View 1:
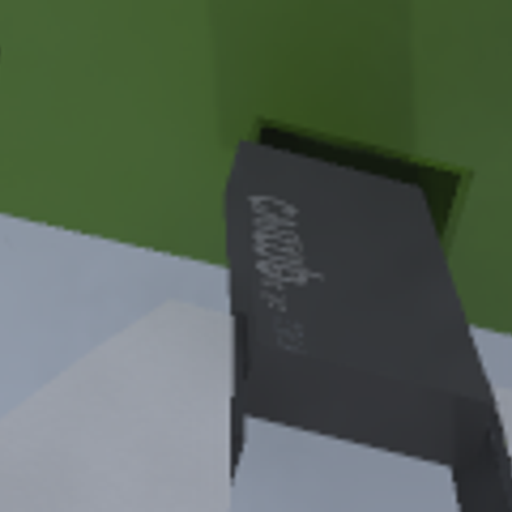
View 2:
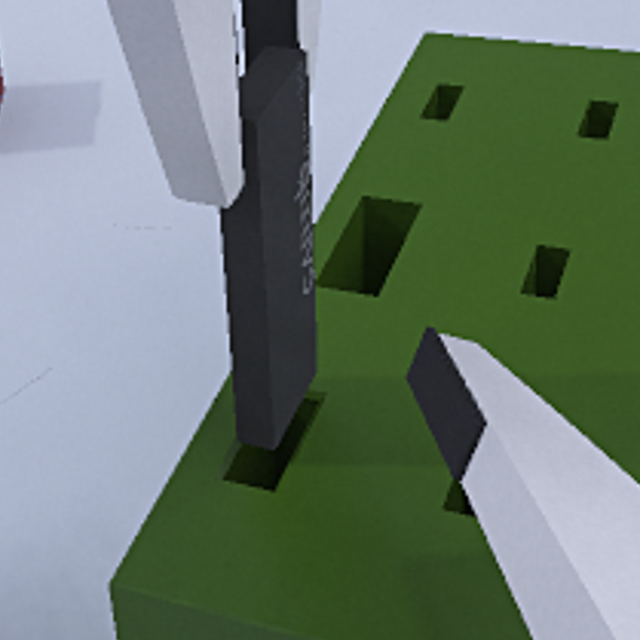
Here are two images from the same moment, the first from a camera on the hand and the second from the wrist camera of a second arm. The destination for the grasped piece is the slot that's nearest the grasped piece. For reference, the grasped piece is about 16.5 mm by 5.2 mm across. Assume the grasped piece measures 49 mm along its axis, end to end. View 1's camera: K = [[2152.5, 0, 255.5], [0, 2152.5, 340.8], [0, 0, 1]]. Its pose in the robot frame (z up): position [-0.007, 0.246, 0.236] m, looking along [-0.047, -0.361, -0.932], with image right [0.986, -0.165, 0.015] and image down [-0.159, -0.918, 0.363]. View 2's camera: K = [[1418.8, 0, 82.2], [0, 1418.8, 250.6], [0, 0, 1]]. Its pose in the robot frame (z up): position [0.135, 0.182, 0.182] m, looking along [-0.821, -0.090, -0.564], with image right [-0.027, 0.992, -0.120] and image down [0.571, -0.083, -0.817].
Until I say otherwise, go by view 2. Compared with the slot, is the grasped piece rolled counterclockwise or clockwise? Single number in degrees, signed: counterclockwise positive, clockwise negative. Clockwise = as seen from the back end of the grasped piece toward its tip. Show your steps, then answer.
Across its tip, its midline runs from [260, 400] to [296, 409]
Matched to the slot, that would run from [260, 401] to [297, 409]
So it's rolled about 1° clockwise
Answer: -1

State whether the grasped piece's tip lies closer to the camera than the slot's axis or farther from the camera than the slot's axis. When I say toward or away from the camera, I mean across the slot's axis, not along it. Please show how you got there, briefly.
View 2: tip at [278, 405], slot at [272, 434]
View 1: tip at [322, 190], slot at [352, 189]
Let g be the gap along the axis, d the offset away from view 2's camera, and s the offset to the right in view 2
s ≈ 1.1 mm
In view 2 it looks 3.8 mm out along the axis: 0.74 g + 0.67 d = 3.8
In view 1 it looks -2.6 mm across the axis (right is positive): -1.0 d + 0.07 s = -2.6
Solving: g = 2.7 mm, d = 2.7 mm
Answer: Farther

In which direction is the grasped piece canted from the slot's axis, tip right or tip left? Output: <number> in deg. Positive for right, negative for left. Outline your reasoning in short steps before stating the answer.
Tip at [278, 405]
30 mm back along its center line: [268, 219]
If it were straight, that would be at [267, 217]
The difference has a component of 0.4 px right
At about 8.36 px/mm, that's 0.4 / 8.36 = 0.0 mm
Its back end leans asin(0.0 / 30) = 0° that way
Answer: 0
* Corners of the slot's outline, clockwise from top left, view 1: [262, 127], [463, 176], [440, 250], [242, 202]
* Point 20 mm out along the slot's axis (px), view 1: [366, 263]
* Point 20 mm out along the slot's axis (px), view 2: [264, 314]
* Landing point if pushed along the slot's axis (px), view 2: [279, 420]
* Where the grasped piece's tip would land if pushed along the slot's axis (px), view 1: [321, 181]

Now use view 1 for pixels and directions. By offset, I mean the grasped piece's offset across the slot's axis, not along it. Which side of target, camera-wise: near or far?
Near.

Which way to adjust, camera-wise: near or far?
Far.
